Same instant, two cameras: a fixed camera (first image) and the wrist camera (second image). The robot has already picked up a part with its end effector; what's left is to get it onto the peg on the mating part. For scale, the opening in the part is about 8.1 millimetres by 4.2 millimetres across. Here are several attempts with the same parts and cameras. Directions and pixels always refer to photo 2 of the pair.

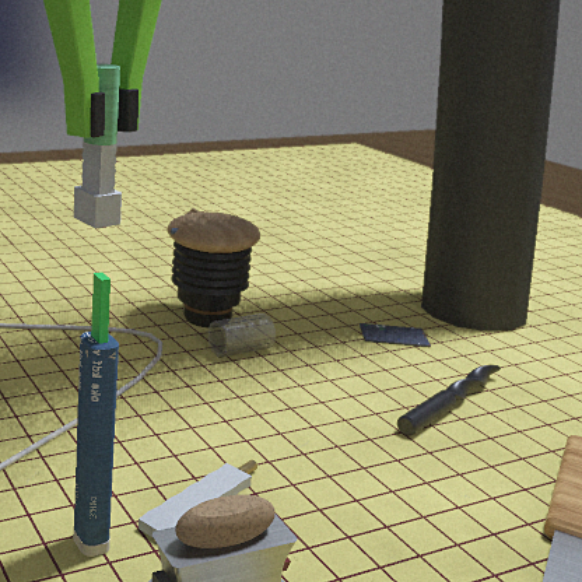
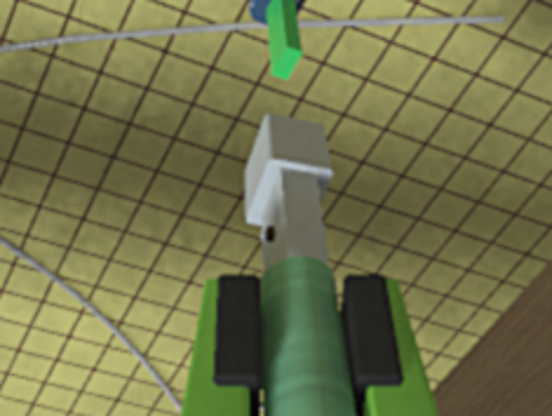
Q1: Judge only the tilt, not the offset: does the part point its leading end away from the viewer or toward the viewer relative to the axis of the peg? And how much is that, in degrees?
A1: 0°

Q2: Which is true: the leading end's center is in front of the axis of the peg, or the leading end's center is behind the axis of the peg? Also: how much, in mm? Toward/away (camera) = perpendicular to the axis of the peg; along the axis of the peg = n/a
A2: 4.9 mm behind

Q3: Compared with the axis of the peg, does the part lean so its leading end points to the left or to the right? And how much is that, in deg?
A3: 0°

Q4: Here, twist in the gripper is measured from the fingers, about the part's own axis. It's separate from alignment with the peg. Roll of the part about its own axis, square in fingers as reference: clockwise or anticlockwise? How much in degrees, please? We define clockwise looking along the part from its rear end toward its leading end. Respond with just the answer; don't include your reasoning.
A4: 15° clockwise
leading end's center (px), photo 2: (284, 148)

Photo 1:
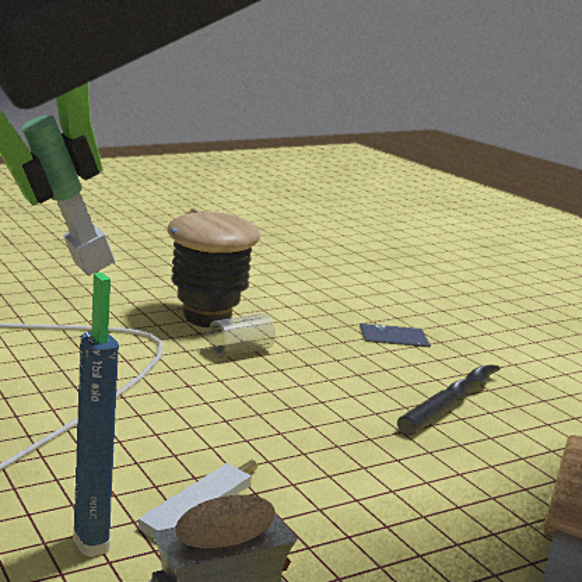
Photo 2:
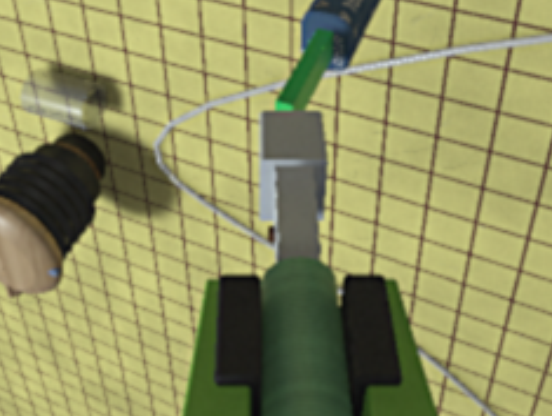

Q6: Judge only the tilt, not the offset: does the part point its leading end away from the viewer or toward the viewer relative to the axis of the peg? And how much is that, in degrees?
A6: 9° away

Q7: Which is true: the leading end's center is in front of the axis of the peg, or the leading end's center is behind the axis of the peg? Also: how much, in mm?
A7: 2.5 mm in front

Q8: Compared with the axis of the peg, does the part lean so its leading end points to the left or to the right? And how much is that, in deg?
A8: 22° left

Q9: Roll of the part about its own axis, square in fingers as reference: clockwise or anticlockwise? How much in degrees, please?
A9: 0°
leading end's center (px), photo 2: (290, 140)

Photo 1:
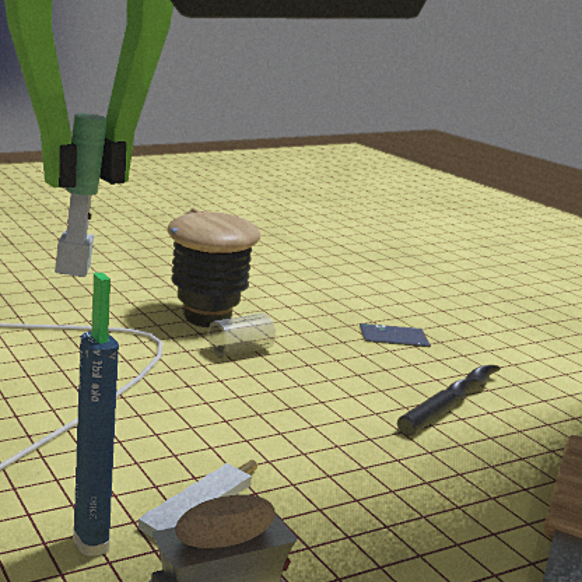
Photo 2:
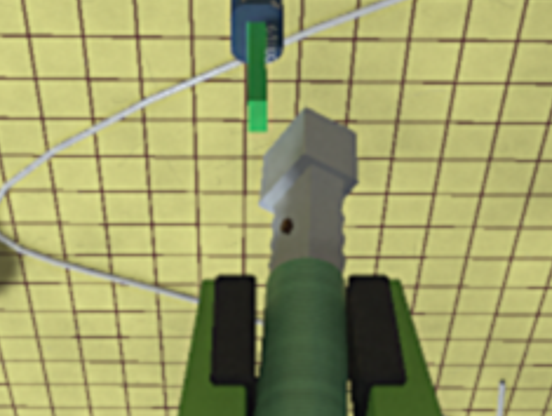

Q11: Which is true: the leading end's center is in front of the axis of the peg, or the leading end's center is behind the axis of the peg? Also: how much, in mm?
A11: 5.4 mm behind

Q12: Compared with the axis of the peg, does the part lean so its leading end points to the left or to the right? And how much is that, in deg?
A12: 5° right

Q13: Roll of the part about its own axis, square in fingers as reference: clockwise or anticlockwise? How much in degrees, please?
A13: 30° clockwise
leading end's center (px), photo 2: (309, 144)

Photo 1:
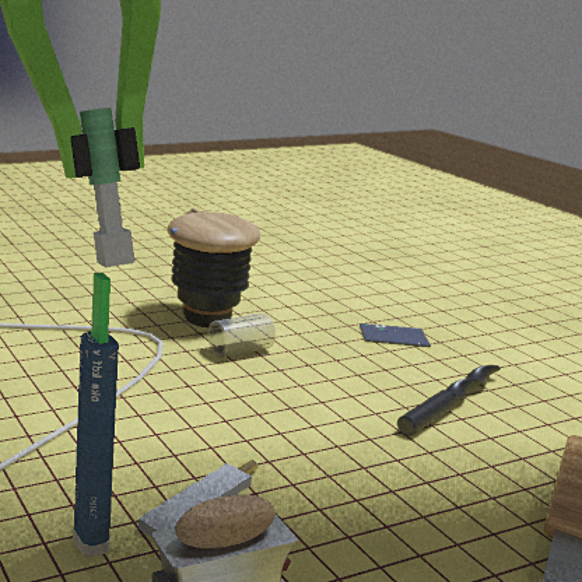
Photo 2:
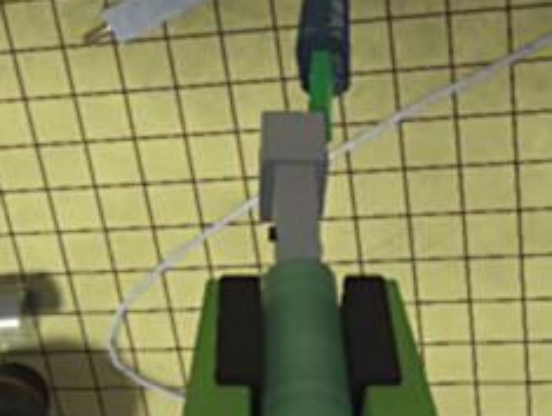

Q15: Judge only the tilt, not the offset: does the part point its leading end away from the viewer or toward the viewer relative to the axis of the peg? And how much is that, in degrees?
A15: 14° toward

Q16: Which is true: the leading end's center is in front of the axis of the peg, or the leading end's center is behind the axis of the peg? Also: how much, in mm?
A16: 1.2 mm behind

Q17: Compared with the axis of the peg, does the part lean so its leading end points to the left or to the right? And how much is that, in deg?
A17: 7° left

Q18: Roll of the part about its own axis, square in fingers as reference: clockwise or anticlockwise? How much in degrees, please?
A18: 2° clockwise
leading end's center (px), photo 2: (290, 140)

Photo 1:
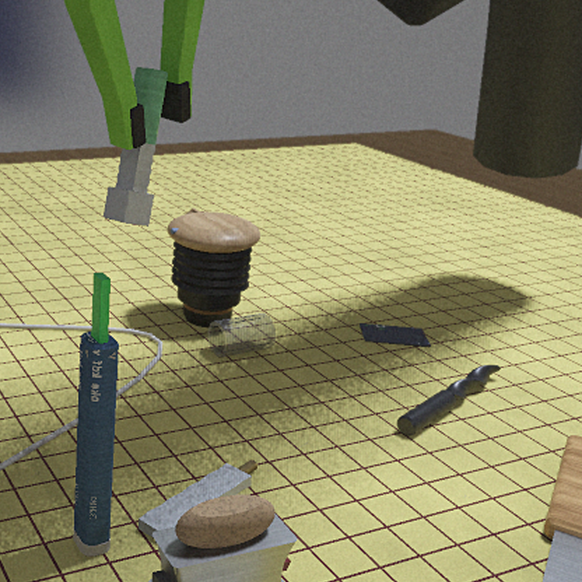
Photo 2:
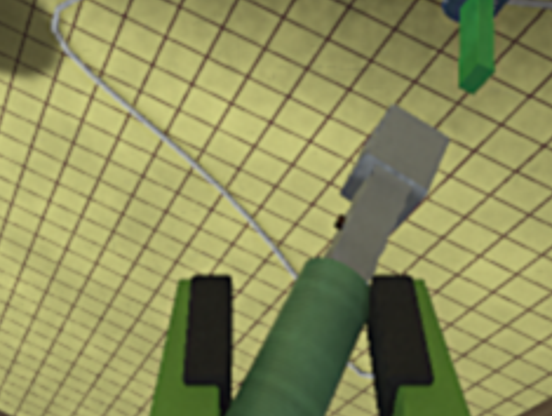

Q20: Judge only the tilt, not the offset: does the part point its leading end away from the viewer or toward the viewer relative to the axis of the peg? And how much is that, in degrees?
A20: 2° toward

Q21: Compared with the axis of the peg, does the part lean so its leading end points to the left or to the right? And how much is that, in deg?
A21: 15° right

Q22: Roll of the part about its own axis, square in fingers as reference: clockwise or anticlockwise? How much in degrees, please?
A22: 14° clockwise
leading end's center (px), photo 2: (406, 141)

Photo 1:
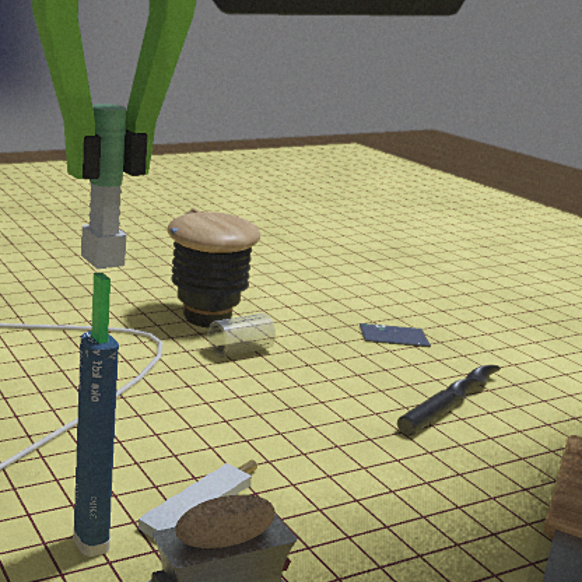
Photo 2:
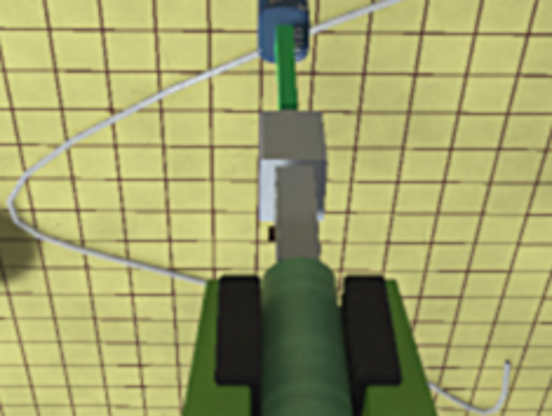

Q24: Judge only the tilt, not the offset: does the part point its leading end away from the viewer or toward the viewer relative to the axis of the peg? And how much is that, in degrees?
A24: 0°

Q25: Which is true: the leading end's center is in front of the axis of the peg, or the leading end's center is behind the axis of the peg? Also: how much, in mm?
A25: 0.0 mm

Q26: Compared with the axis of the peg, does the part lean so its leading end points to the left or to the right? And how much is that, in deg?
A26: 0°

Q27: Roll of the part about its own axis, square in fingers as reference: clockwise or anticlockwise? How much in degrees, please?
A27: 0°
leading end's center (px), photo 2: (290, 140)
